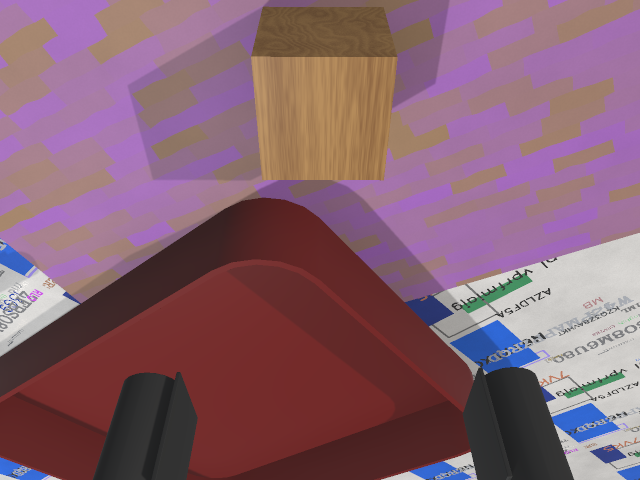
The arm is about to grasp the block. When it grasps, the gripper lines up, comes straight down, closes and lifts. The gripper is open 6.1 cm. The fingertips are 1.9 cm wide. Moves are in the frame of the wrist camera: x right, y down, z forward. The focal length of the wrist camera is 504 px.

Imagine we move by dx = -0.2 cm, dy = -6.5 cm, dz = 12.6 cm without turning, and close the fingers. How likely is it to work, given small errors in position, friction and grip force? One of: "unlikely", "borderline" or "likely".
unlikely

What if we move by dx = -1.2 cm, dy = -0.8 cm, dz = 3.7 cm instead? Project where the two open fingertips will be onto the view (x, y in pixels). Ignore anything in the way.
(181, 329) and (390, 326)

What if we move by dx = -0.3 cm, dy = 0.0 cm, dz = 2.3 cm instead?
(200, 369) and (432, 365)

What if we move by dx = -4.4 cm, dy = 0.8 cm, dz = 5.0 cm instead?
(91, 373) and (283, 370)

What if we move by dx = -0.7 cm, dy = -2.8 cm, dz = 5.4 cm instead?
(210, 258) and (397, 255)

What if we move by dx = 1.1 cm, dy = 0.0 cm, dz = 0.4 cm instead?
(243, 389) and (512, 385)

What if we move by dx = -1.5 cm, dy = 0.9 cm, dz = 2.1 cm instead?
(154, 405) and (389, 402)

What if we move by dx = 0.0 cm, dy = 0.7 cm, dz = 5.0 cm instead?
(230, 368) and (422, 365)
